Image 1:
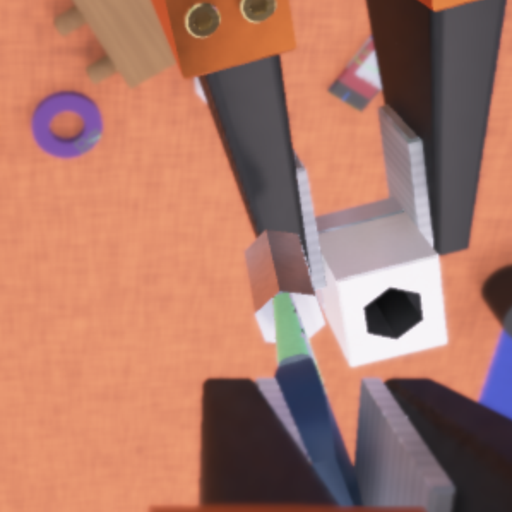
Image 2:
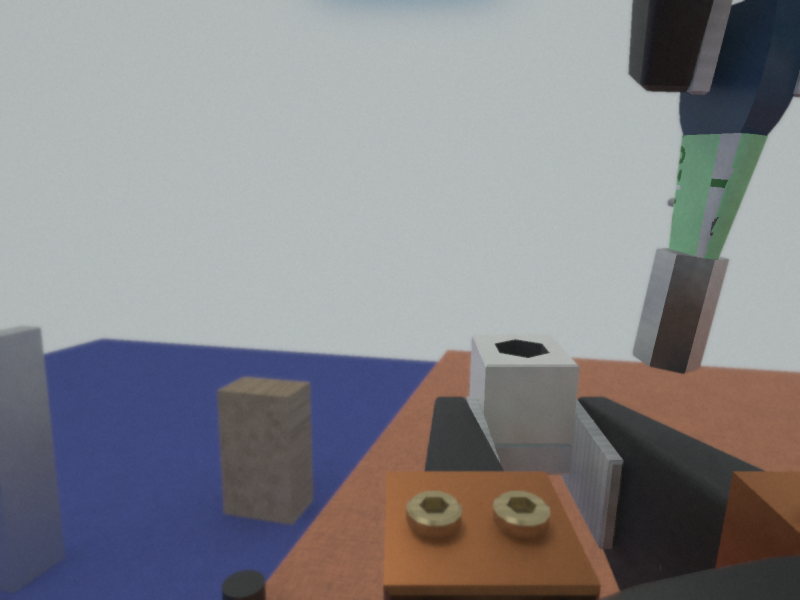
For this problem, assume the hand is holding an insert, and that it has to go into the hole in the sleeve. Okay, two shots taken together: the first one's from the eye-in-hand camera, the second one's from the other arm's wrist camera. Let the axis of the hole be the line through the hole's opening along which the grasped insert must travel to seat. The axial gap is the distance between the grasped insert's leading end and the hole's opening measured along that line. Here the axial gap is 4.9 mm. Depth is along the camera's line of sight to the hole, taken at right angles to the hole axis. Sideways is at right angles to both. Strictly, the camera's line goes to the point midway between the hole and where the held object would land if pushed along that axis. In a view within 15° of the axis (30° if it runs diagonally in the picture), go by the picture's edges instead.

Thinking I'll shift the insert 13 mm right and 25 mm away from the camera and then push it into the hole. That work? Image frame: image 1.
Not yet. Tilt the insert's tail end 6° right, pivoting on its tip. Twist it 7° clockwise, as seen from its tail end. Then make that move, and slide it straight in.
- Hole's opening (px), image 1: (393,313)
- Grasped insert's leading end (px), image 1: (275,254)
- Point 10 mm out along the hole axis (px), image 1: (413,346)
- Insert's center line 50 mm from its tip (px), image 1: (326,475)
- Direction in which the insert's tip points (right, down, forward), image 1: [0.05, -0.49, 0.87]
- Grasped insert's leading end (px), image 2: (664,362)
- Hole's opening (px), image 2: (521,348)
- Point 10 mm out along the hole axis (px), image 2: (524,301)
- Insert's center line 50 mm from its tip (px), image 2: (747,34)
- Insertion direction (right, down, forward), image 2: [0.00, 0.97, 0.26]
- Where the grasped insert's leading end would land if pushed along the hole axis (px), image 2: (661,389)
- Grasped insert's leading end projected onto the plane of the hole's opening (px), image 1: (268,239)
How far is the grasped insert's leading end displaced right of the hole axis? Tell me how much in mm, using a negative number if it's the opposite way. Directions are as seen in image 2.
25
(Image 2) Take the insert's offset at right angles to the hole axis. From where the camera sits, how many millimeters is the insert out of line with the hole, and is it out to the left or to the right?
25 mm, to the right
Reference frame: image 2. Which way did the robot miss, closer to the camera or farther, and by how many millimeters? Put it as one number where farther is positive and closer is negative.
-13 mm
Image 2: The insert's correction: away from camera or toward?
Away from the camera.
